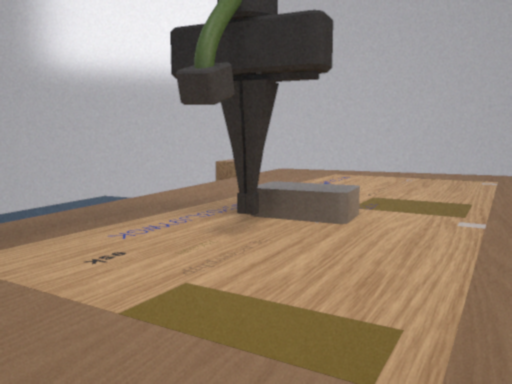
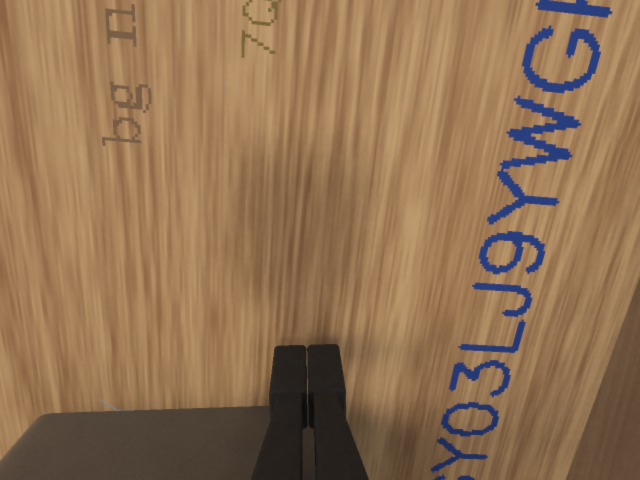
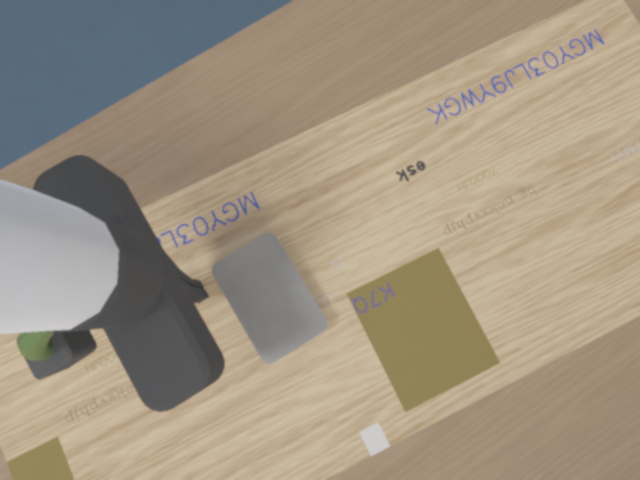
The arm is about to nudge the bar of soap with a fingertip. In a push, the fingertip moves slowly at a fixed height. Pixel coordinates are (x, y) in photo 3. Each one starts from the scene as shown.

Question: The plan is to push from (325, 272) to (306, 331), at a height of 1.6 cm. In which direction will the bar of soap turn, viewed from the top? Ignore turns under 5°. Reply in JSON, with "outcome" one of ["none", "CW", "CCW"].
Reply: {"outcome": "CW"}

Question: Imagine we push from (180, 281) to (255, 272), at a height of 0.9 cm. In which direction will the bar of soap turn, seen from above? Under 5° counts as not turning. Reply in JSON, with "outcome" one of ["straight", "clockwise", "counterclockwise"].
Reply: {"outcome": "clockwise"}

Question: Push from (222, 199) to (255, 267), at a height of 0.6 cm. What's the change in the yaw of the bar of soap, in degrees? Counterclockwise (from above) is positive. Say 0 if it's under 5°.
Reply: 0

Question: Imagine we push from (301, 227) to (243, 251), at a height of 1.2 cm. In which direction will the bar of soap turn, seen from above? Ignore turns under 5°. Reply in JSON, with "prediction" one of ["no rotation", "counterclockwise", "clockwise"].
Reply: {"prediction": "counterclockwise"}

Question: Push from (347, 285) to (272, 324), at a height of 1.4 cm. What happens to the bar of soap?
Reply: It slides, and turns clockwise by about 30° (seen from above).

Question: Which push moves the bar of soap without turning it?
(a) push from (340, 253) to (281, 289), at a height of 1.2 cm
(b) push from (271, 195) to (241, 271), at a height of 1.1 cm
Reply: (a)

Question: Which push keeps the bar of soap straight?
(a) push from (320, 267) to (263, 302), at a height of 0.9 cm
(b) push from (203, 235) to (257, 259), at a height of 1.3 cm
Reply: (a)

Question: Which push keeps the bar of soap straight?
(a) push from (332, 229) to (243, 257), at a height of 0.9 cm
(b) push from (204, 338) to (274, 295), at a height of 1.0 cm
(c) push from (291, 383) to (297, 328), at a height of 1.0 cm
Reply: (b)

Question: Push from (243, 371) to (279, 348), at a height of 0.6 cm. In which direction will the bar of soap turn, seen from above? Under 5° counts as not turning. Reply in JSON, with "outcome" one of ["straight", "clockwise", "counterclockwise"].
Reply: {"outcome": "counterclockwise"}

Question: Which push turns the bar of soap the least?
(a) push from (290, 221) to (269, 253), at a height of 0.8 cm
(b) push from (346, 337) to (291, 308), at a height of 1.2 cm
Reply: (b)

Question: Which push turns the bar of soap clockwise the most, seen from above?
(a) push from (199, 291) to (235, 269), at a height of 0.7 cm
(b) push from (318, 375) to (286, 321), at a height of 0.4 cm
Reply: (a)
